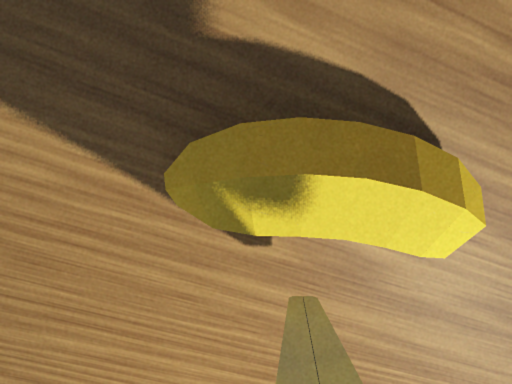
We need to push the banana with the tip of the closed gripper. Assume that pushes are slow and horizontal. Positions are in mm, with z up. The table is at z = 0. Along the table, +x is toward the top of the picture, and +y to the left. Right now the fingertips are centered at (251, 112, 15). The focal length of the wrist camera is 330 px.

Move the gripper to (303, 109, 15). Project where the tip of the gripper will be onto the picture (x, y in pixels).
(327, 149)

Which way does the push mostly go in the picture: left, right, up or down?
up

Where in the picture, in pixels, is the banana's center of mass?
(336, 189)

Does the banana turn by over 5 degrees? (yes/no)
yes

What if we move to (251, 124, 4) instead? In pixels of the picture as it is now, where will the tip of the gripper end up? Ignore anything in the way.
(262, 275)
